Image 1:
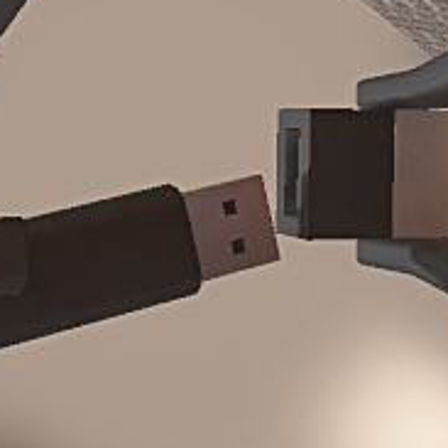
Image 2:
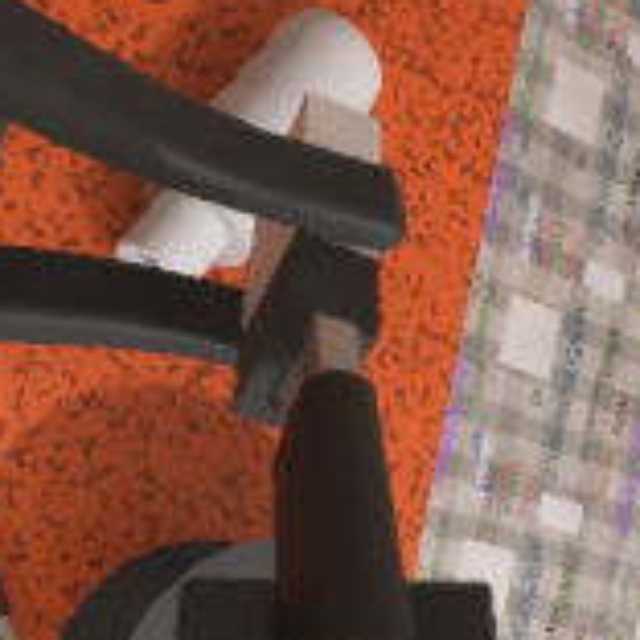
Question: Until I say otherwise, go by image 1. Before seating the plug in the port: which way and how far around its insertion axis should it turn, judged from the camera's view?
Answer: clockwise 5°
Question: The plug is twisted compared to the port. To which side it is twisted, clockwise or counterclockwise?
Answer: Counterclockwise
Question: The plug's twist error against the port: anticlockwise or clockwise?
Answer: The twist error is anticlockwise.
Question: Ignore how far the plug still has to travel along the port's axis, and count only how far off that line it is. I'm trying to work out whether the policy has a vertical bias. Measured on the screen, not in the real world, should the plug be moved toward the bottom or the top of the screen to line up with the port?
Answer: Top
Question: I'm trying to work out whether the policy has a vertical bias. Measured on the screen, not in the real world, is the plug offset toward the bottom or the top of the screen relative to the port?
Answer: Bottom
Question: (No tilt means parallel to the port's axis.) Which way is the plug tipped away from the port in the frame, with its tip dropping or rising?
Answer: rising
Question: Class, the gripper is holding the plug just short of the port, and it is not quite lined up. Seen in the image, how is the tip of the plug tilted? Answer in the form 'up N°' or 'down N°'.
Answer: up 12°
